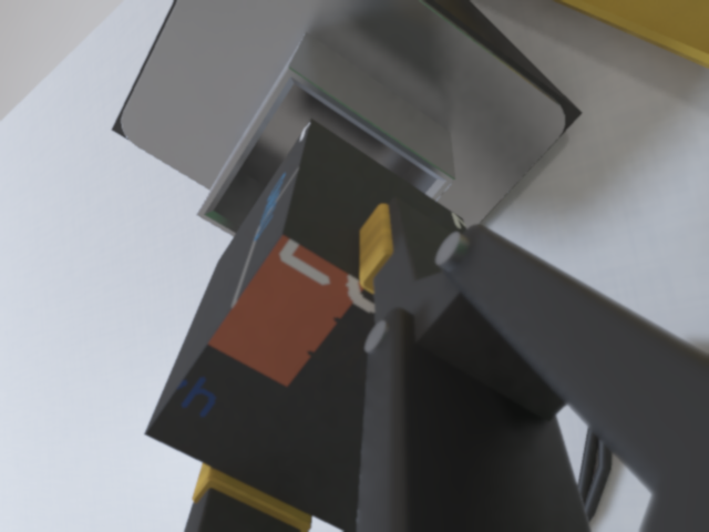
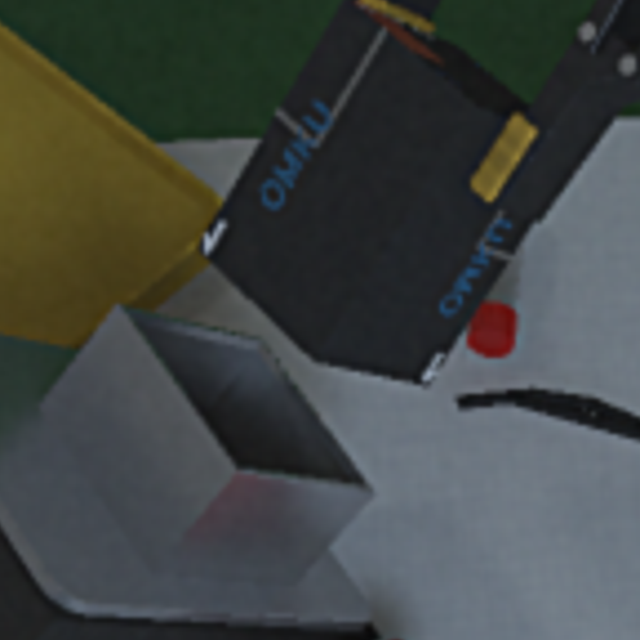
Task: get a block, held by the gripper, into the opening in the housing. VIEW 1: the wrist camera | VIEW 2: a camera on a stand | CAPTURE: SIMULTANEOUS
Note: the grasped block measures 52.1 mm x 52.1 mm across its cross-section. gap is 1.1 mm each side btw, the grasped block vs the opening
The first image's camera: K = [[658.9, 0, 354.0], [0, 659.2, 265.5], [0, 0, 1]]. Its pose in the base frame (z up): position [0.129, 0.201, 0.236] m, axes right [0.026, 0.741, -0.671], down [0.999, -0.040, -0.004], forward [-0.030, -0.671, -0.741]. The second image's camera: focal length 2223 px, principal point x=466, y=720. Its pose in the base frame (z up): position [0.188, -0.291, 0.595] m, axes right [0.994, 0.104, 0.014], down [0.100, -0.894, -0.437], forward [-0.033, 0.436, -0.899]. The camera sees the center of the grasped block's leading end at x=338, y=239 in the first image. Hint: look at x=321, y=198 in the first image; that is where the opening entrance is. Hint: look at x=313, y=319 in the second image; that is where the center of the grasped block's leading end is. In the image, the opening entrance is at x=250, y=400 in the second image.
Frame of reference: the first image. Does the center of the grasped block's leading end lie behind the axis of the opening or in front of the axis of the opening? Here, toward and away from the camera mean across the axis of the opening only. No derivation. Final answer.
in front

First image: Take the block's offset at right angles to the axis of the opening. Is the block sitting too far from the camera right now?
No

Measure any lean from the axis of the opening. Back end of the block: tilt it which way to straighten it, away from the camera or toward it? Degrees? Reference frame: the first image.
Away from the camera, 8°

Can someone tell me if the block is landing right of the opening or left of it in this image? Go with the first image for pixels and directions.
It's landing right of it.

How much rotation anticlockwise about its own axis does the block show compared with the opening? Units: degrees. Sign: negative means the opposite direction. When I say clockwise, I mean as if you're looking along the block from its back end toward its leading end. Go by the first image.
0
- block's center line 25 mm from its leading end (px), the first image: x=335, y=279
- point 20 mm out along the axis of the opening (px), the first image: x=313, y=229
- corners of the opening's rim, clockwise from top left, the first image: x=292, y=85, x=437, y=182, x=344, y=291, x=211, y=213
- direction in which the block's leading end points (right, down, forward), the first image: [0.00, -0.45, 0.89]
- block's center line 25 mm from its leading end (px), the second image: x=361, y=242
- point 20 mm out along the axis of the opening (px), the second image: x=294, y=347
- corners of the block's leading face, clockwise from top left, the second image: x=195, y=248, x=313, y=280, x=427, y=387, x=313, y=363
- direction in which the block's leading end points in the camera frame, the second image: [-0.54, 0.76, 0.36]
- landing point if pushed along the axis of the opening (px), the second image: x=255, y=389
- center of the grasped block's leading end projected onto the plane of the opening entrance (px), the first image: x=346, y=197
